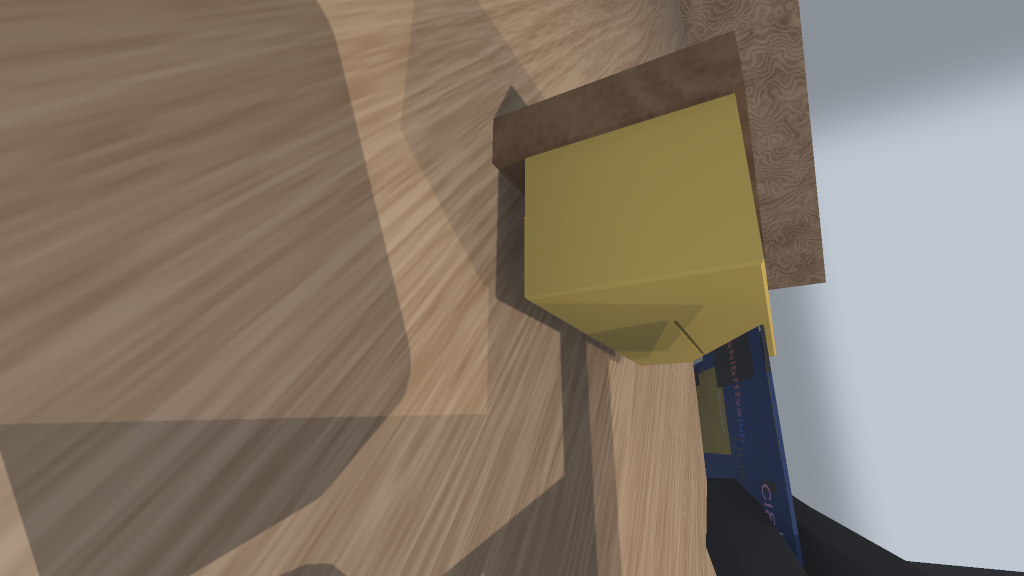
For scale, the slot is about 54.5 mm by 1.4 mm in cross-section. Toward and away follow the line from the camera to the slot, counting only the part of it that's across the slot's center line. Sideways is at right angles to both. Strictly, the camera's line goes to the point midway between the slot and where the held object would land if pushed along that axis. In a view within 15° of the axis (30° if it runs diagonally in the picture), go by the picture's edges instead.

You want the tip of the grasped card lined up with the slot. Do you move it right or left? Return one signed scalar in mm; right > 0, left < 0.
-8.1
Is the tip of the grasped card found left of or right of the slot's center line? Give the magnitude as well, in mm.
right, 8.1 mm
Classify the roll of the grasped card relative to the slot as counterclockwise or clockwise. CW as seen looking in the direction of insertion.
clockwise
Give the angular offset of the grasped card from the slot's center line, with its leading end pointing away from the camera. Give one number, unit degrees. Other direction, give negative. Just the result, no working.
-1
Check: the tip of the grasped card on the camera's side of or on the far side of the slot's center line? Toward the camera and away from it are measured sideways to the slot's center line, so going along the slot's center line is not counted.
camera's side
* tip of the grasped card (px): (721, 346)
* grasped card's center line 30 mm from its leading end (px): (736, 457)
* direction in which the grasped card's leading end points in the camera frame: [0.00, -0.95, 0.30]
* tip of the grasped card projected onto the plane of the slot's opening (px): (719, 332)
